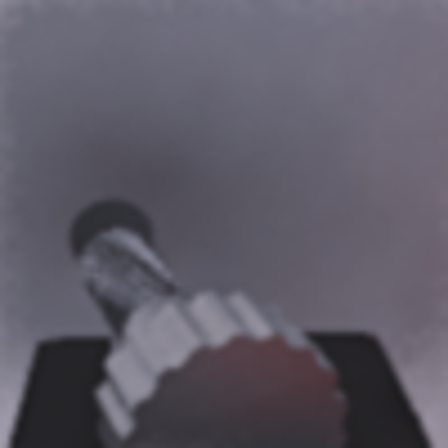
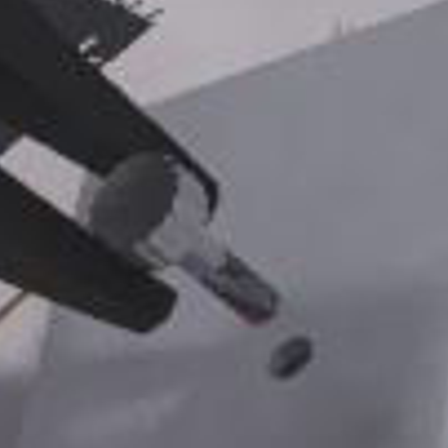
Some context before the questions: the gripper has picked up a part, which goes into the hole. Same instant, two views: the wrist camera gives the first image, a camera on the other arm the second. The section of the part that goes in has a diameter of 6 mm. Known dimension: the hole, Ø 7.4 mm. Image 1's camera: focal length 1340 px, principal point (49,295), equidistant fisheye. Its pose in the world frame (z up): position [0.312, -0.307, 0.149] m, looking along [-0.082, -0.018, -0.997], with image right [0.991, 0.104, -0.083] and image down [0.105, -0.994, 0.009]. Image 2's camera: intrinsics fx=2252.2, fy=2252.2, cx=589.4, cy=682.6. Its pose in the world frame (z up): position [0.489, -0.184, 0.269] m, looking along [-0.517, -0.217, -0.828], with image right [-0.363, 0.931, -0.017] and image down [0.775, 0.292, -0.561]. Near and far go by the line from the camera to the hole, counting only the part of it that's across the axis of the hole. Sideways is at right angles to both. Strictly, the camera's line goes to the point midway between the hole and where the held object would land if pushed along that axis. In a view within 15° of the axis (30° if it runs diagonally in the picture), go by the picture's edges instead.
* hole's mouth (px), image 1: (111,240)
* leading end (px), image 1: (116,264)
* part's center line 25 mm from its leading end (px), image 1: (221,418)
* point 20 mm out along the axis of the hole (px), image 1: (127,343)
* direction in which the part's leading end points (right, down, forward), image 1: [-0.21, -0.40, 0.89]
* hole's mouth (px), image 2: (290,357)
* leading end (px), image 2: (263,307)
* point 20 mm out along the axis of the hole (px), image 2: (212,262)
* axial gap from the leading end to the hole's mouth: 10.2 mm
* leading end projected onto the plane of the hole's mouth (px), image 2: (302,355)
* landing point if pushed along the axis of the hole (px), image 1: (109,218)
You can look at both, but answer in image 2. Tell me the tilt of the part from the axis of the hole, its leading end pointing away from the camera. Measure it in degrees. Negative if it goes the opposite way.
8
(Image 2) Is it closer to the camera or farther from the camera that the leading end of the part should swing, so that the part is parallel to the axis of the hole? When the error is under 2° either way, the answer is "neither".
closer
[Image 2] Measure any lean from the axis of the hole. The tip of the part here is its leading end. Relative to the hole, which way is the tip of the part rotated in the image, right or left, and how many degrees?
Right, 9 degrees
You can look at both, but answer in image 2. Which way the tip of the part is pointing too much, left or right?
It points too much to the right.
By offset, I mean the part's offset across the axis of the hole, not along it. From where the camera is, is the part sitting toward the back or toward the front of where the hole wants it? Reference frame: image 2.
front
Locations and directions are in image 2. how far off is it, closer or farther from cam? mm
closer, 1.4 mm
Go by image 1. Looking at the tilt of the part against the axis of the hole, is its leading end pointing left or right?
left
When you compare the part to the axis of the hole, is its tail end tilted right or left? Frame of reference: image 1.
right
